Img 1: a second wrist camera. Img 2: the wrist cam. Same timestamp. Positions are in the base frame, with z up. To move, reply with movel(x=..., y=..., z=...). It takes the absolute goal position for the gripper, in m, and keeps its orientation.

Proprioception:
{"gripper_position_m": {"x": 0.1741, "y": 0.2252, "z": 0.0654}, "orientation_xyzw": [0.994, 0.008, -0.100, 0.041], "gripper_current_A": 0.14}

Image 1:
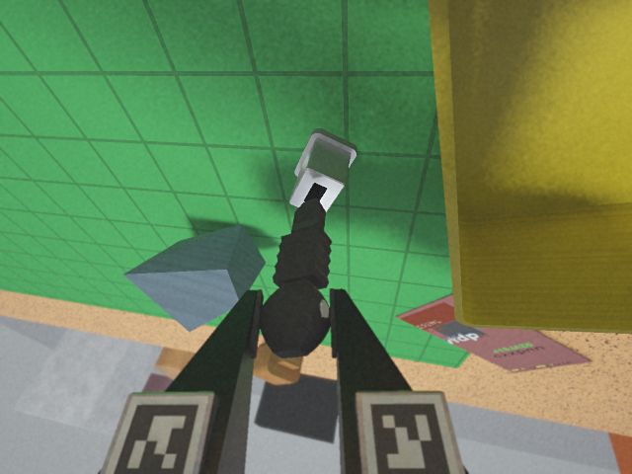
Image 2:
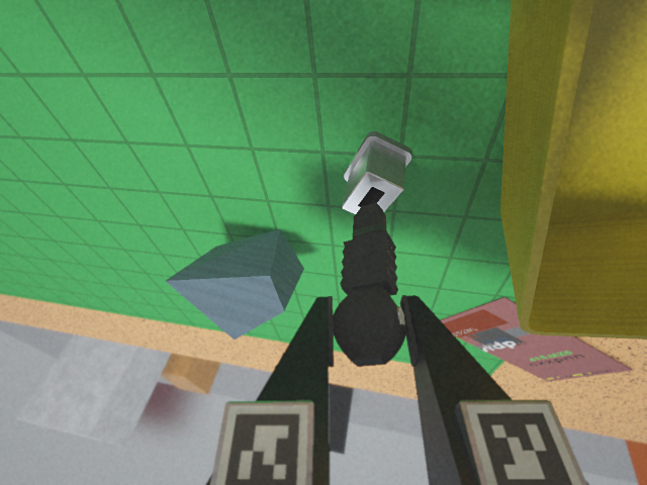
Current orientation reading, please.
[0.994, 0.008, -0.100, 0.041]
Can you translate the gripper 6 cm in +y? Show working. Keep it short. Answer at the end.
Now at {"x": 0.1741, "y": 0.2252, "z": 0.0654}
Move by {"x": 0.0000, "y": 0.0600, "z": 0.0000}
x: 0.1741 + 0.0000 = 0.1741
y: 0.2252 + 0.0600 = 0.2852
z: 0.0654 + 0.0000 = 0.0654
=> movel(x=0.1741, y=0.2852, z=0.0654)
